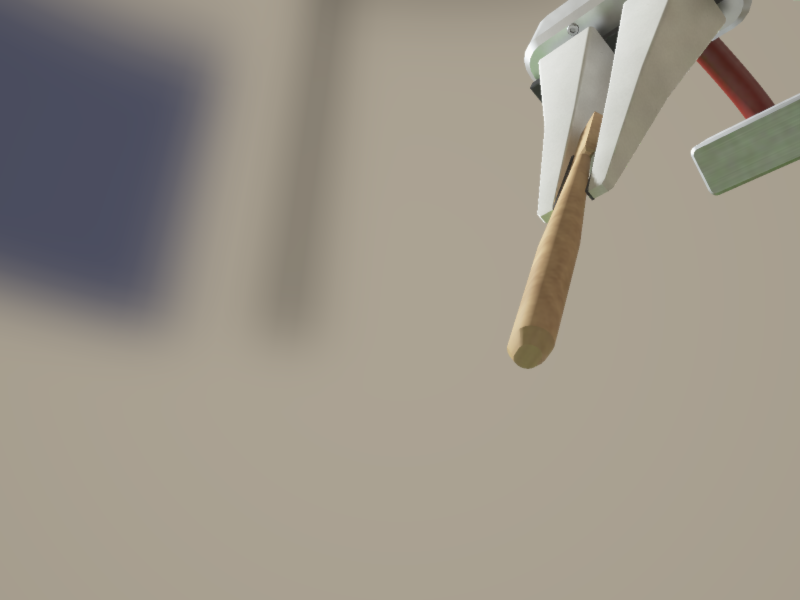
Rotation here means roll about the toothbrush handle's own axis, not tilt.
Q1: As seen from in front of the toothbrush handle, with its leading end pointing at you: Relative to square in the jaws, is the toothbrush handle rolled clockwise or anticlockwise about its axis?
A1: Anticlockwise
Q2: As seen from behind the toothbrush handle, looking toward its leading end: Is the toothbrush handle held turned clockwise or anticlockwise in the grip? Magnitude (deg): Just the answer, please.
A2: Clockwise, 26 degrees
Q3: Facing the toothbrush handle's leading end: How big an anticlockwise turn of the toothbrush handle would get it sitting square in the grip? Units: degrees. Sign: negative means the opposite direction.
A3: -26
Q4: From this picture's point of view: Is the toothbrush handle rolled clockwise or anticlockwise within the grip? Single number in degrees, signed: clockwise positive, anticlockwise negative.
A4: -26
